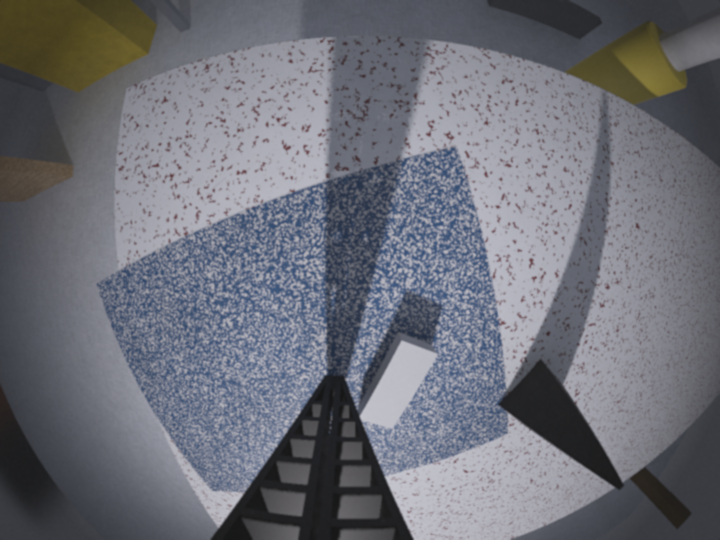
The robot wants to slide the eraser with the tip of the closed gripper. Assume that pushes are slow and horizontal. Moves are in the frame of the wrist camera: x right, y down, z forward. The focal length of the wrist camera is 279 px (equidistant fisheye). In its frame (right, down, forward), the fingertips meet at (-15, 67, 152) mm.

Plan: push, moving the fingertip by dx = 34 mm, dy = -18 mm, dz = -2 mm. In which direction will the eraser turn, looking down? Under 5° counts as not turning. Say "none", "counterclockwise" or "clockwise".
clockwise

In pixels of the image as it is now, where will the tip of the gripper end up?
(394, 358)

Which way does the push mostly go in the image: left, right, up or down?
right

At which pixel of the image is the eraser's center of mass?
(395, 383)
